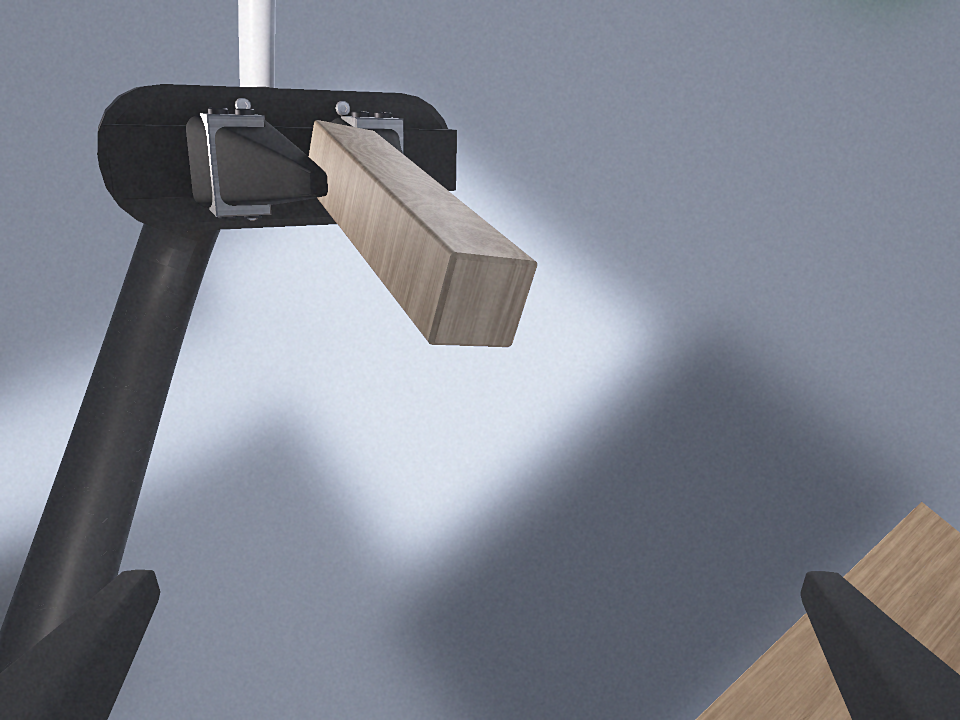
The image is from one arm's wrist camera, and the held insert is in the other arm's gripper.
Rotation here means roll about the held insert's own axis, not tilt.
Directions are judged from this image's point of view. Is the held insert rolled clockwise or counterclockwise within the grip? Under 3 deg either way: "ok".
clockwise
